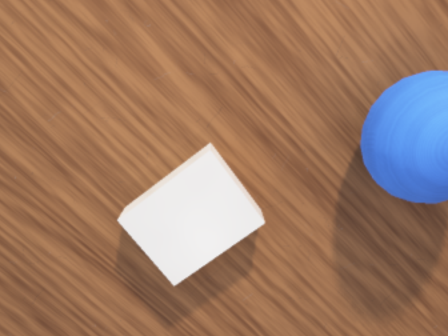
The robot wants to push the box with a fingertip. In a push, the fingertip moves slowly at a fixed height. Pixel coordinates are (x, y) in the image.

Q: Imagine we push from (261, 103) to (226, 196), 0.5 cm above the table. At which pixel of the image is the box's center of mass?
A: (192, 214)

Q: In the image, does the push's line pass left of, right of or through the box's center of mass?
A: Right of it

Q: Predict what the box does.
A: It slides, and turns clockwise by about 10° (seen from above).
